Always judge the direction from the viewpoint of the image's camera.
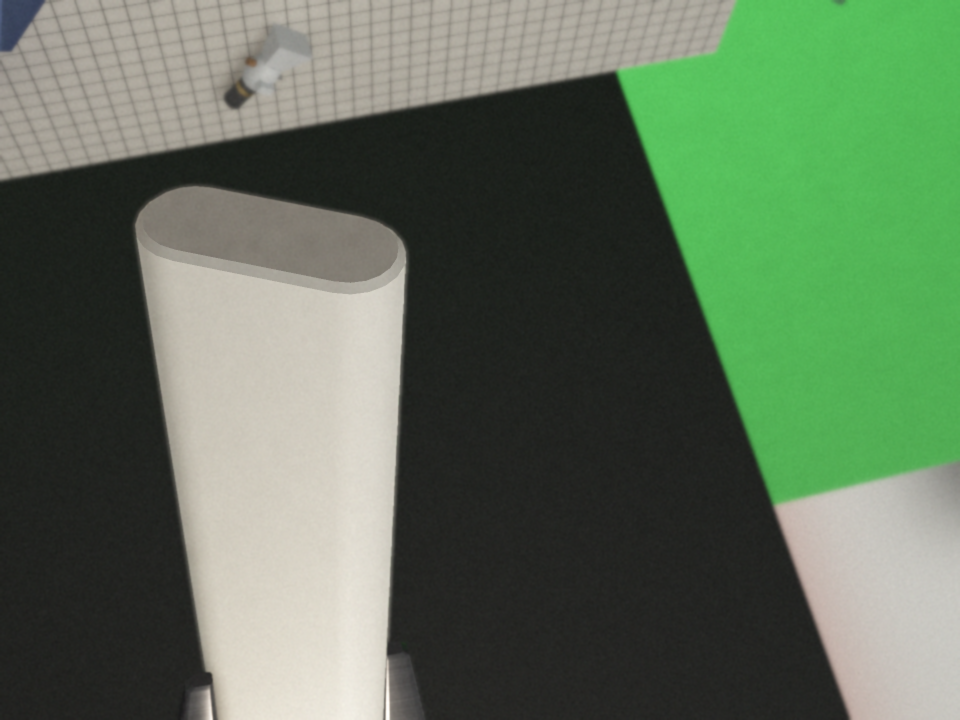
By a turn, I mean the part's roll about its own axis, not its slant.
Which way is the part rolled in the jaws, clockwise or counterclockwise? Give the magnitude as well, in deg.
25.2 degrees clockwise
